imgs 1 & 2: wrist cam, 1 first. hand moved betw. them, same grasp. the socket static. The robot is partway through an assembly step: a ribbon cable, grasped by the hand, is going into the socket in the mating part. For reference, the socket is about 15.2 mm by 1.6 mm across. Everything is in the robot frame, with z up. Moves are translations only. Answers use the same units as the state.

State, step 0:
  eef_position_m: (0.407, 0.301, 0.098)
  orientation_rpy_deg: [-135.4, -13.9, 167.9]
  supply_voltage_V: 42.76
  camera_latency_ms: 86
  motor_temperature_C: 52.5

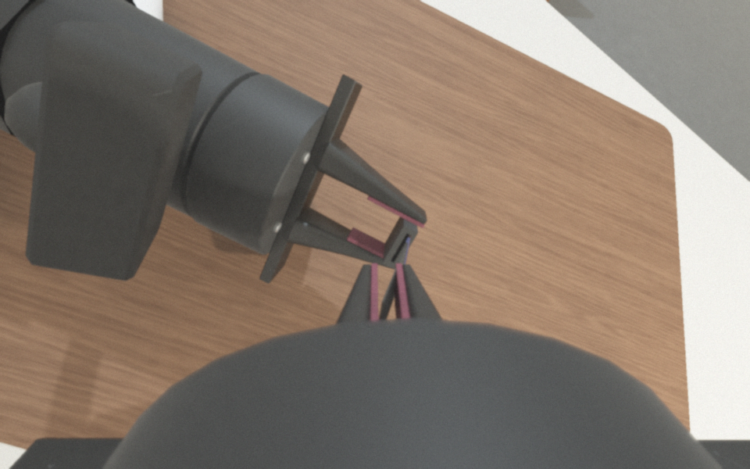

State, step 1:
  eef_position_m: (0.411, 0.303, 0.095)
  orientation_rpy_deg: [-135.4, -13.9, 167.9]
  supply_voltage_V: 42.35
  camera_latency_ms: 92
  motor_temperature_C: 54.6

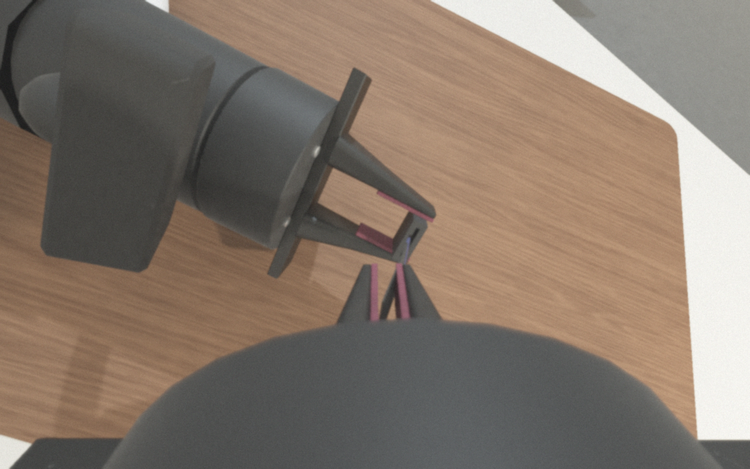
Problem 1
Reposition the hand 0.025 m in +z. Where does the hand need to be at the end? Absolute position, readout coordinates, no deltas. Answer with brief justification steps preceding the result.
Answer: Now at (0.411, 0.303, 0.095)
Move by (0.000, 0.000, 0.025)
x: 0.411 + 0.000 = 0.411
y: 0.303 + 0.000 = 0.303
z: 0.095 + 0.025 = 0.120
So: (0.411, 0.303, 0.120)

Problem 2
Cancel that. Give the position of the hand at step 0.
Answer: (0.407, 0.301, 0.098)
